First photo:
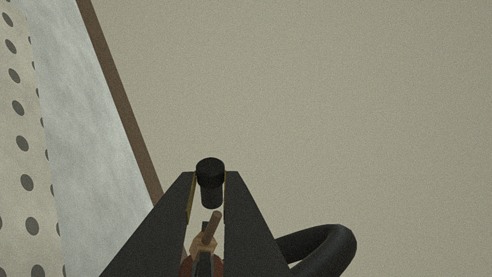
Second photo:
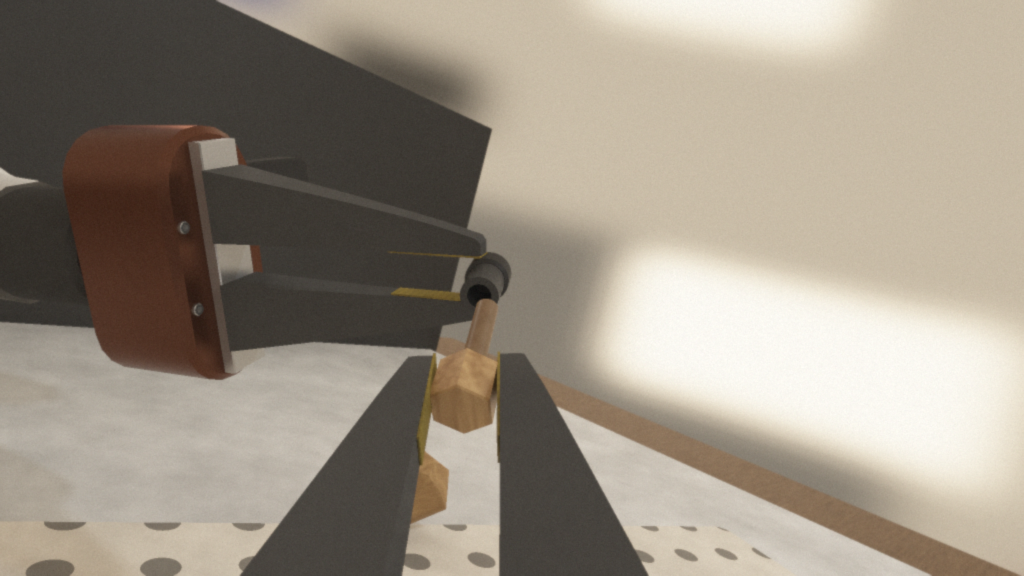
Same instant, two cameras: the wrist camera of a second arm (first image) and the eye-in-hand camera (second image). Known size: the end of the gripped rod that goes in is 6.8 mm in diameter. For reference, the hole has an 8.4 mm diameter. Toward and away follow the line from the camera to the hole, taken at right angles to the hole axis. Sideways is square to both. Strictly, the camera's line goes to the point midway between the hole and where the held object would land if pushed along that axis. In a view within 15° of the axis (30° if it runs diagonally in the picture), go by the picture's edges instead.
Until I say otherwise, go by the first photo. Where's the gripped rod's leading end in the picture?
(217, 213)

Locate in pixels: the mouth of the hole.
(212, 201)

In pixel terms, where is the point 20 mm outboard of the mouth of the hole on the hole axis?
(213, 222)

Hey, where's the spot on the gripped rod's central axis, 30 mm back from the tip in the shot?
(205, 241)

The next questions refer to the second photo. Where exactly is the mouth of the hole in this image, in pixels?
(479, 296)

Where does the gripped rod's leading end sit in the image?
(487, 306)

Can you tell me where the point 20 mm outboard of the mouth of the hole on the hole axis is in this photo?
(469, 316)

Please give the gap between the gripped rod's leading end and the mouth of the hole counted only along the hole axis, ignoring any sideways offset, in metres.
0.018 m

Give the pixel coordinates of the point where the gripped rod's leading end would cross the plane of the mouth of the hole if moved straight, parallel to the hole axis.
(494, 288)

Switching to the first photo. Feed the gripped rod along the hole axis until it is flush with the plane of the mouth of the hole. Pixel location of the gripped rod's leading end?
(216, 194)

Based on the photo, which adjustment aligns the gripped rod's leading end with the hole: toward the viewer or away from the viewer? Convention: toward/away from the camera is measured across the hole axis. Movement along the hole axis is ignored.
Toward

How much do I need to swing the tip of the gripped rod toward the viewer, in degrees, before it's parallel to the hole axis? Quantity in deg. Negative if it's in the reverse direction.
1

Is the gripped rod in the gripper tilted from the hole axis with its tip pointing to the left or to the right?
Right

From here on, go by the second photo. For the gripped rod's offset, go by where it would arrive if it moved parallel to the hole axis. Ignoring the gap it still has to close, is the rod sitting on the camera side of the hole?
Yes

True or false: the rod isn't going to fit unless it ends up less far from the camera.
False
